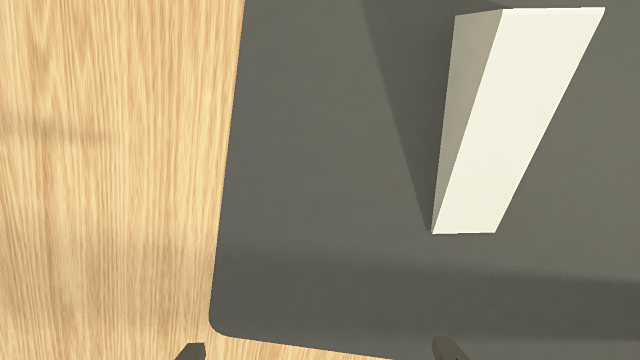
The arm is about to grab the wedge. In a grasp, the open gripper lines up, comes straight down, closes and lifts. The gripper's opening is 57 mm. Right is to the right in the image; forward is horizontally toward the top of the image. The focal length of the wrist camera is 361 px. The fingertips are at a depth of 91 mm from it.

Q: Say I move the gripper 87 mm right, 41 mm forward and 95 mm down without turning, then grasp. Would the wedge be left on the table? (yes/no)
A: no

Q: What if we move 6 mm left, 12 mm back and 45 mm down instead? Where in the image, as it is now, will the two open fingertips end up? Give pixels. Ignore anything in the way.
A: (225, 278) and (375, 274)

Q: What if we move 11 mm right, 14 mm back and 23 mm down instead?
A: (265, 321) and (439, 316)
